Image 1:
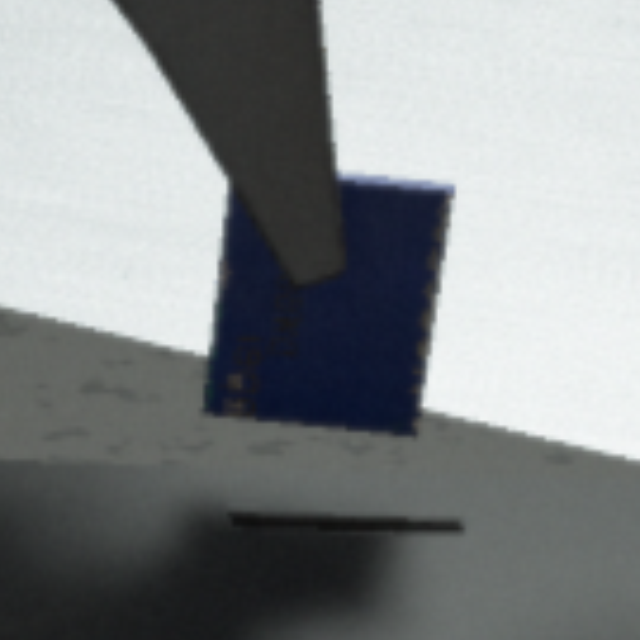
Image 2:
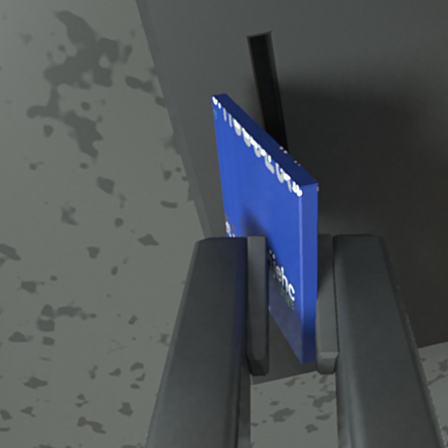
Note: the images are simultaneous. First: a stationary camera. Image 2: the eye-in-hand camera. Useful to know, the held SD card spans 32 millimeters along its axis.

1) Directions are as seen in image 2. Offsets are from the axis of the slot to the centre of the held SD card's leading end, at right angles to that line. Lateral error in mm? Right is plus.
-9.4 mm

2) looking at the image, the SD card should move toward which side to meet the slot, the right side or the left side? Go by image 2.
the right side

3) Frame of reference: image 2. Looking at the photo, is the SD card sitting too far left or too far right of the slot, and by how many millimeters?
Too far left, 9.4 mm

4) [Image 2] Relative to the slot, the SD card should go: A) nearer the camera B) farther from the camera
A

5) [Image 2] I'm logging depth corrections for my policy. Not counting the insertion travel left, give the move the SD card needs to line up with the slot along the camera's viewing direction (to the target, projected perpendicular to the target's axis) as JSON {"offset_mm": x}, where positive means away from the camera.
{"offset_mm": -3.0}

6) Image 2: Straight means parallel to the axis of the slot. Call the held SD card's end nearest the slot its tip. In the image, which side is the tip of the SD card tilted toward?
Left

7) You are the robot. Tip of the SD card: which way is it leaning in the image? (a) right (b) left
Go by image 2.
b

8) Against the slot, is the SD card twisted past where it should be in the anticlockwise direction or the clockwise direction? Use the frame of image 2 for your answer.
clockwise

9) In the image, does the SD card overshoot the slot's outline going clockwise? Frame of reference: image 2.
Yes.
